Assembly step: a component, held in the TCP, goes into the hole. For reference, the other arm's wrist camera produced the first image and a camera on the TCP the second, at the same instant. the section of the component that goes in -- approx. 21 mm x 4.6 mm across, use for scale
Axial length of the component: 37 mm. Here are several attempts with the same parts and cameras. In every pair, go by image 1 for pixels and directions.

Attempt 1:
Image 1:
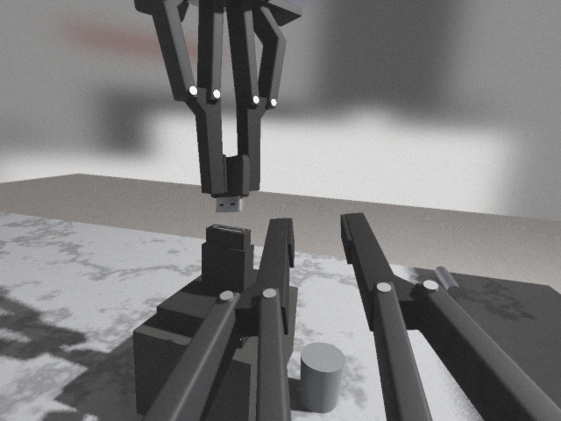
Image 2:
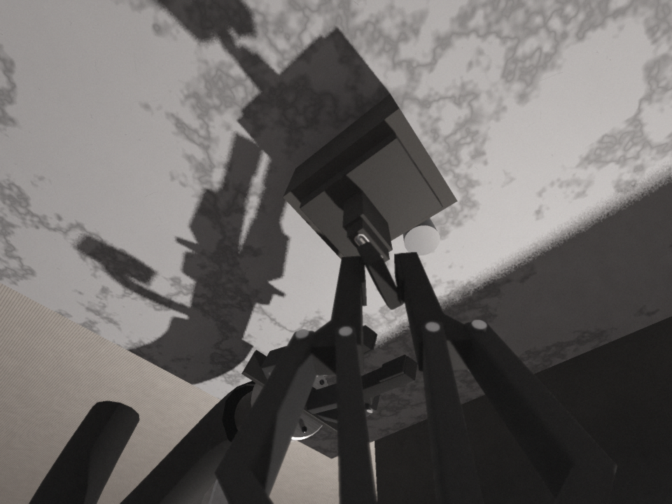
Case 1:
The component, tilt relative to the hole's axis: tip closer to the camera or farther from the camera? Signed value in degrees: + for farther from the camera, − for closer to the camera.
-20.0

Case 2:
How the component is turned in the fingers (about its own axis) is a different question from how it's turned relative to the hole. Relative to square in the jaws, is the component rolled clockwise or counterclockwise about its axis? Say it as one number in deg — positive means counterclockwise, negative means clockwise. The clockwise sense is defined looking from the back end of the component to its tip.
20.9
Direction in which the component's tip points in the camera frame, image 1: [-0.02, 0.99, -0.12]

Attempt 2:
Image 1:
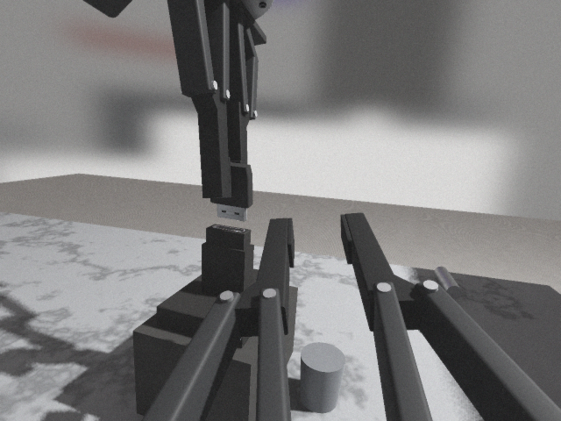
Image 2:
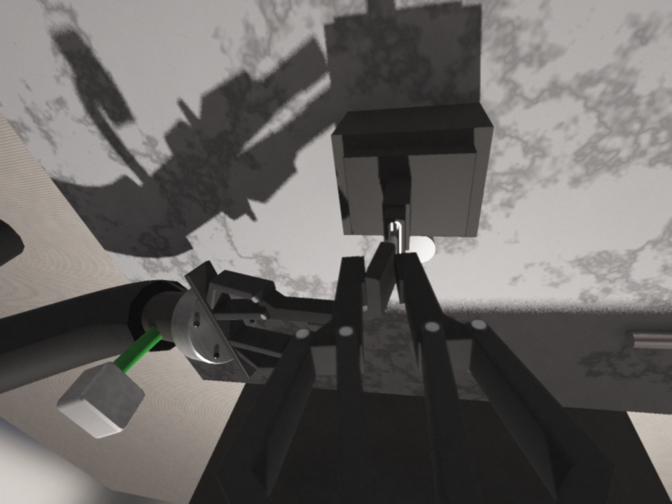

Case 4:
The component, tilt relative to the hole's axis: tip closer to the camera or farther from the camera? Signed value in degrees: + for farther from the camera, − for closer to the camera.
10.4

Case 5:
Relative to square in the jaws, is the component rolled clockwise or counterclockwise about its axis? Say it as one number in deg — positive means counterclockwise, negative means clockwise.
0.6
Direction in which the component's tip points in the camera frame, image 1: [-0.03, 0.91, 0.40]

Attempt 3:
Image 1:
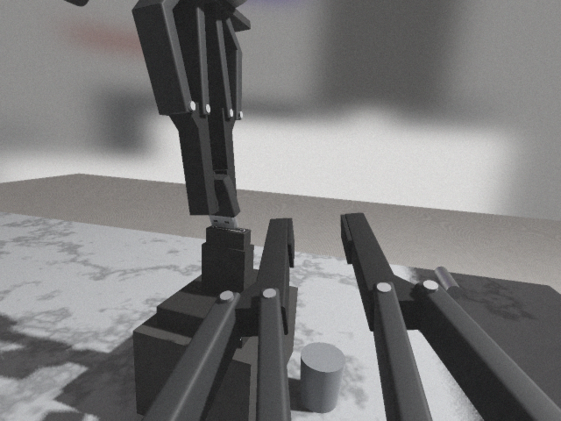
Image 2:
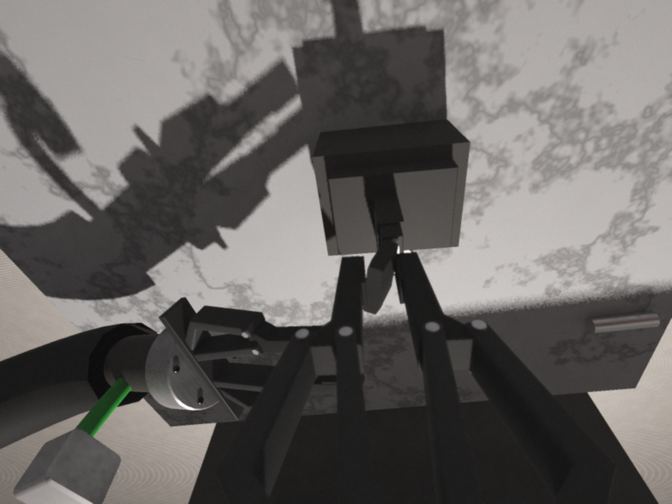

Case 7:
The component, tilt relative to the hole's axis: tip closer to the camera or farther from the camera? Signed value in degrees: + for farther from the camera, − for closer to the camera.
15.2

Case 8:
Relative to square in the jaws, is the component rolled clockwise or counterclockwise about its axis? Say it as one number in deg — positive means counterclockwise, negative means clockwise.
-10.0
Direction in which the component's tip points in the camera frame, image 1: [0.18, 0.85, 0.50]

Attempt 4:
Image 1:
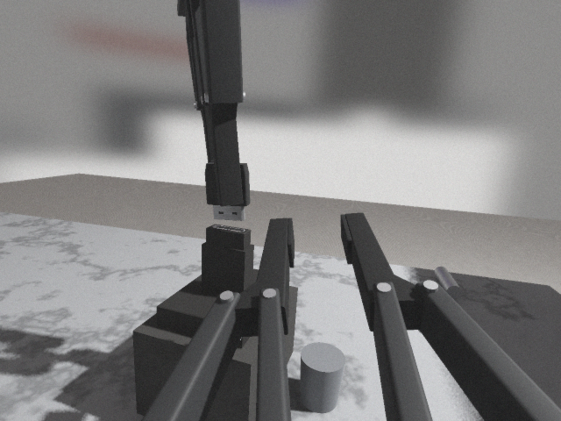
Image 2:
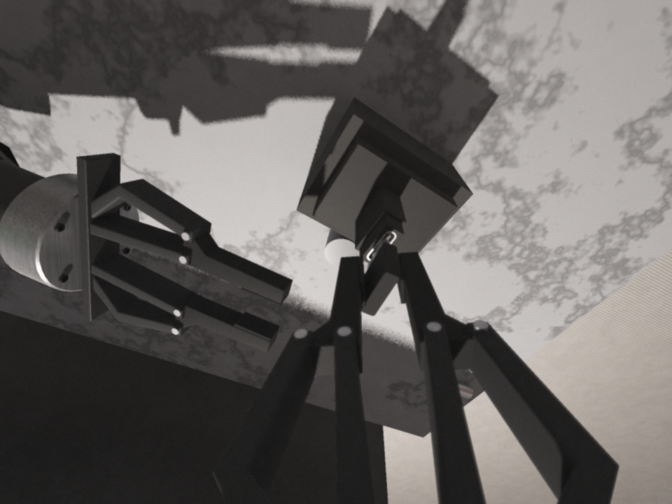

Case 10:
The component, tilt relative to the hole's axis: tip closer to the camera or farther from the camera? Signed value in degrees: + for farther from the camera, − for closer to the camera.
2.9

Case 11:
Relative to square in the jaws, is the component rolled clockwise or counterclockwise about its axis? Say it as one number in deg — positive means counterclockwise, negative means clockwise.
-30.1
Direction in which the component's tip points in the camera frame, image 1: [0.00, 0.96, 0.29]

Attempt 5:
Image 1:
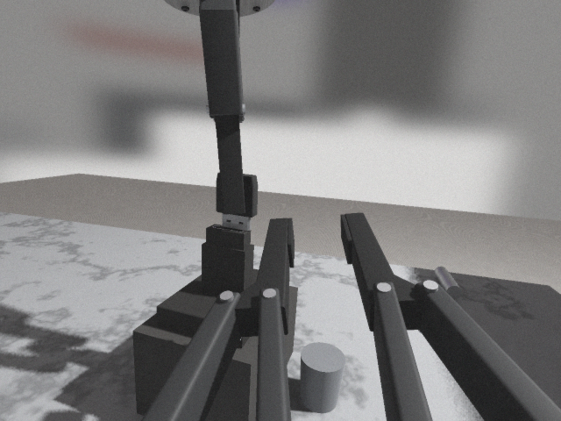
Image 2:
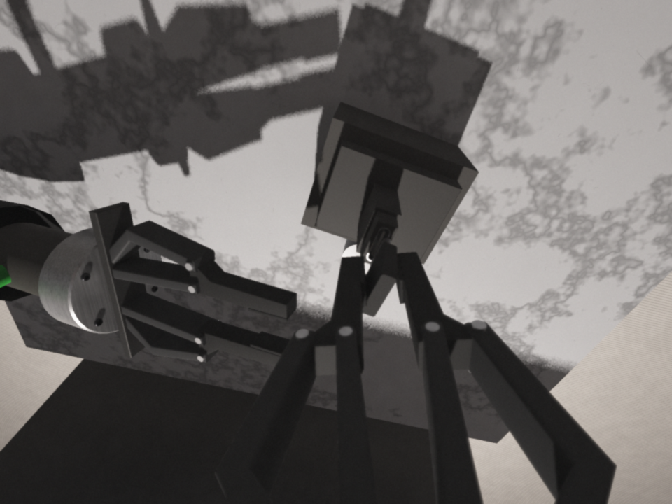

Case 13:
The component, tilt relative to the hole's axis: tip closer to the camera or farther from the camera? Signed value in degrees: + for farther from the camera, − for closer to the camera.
2.7

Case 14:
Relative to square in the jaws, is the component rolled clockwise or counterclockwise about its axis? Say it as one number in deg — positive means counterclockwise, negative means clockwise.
-26.7
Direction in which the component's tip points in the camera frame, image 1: [-0.05, 0.96, 0.27]
